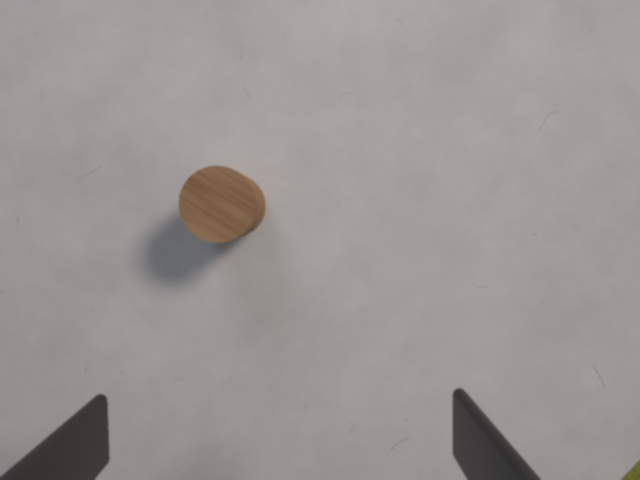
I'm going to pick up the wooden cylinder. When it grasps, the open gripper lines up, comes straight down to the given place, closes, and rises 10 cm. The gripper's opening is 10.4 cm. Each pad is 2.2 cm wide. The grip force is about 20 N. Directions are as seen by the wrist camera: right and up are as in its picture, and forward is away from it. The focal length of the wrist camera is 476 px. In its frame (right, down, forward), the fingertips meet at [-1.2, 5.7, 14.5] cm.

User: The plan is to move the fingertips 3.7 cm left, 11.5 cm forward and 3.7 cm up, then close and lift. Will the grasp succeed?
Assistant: No.

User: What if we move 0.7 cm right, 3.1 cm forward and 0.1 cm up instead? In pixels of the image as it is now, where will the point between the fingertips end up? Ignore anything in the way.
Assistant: [308, 389]

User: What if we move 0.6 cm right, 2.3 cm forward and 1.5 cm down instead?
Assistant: [302, 443]
